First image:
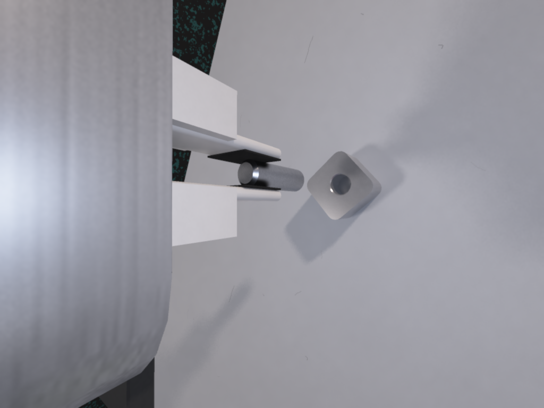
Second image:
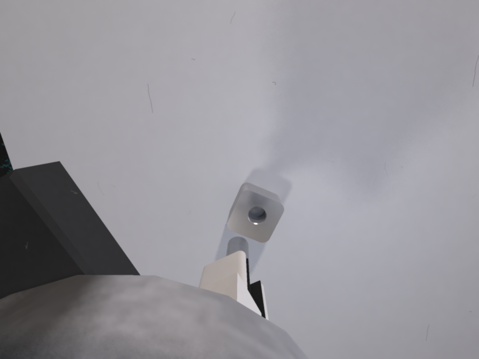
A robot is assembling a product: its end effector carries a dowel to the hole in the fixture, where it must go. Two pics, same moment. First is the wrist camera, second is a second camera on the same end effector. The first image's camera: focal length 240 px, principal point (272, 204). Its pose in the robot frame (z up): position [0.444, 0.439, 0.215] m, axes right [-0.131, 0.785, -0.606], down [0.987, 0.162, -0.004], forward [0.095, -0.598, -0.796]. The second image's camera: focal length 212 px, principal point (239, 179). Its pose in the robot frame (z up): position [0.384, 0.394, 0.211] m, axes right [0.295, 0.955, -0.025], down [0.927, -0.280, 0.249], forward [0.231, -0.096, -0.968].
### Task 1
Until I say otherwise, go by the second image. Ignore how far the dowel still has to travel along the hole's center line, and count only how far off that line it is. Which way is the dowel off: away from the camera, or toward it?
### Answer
away

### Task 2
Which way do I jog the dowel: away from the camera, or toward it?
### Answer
toward

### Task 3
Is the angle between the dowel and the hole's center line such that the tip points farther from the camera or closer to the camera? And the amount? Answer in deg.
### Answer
Hard to tell from this view: probably between 6° closer and 22° farther. A closer look or another angle would help.
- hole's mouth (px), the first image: (340, 184)
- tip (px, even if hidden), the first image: (296, 180)
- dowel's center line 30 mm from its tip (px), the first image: (257, 174)
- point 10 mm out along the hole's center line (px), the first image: (332, 183)
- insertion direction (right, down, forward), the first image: [0.61, 0.00, 0.80]
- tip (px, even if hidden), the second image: (238, 244)
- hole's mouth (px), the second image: (257, 215)
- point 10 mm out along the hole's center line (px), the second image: (258, 222)
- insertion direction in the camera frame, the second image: [0.02, -0.25, 0.97]
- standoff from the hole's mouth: 26.8 mm
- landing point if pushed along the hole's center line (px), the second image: (239, 222)
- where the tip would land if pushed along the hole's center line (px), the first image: (319, 184)
